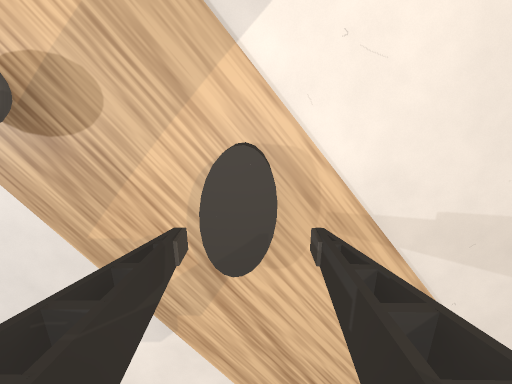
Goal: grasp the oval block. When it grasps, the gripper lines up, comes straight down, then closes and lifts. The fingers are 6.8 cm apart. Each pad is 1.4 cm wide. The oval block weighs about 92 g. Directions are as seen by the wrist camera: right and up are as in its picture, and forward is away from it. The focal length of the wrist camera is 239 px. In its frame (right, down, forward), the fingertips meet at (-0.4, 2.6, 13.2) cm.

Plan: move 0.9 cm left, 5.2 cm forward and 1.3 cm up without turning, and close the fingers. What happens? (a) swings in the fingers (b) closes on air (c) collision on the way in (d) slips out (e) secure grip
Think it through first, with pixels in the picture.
Open fingertips: (195, 208) and (283, 208)
Their height above the table: 1.0 cm
Way in: clear.
The fingers overlap it by 1.3 cm from their tips.
Width at the pads: 5.5 cm
Once gripped, the pads press on it head-on.
Weight: about 92 g
Center of mass: (239, 211), 0.1 cm horizontally from the middle of where it's gripped
The pads can hold that.
Answer: e
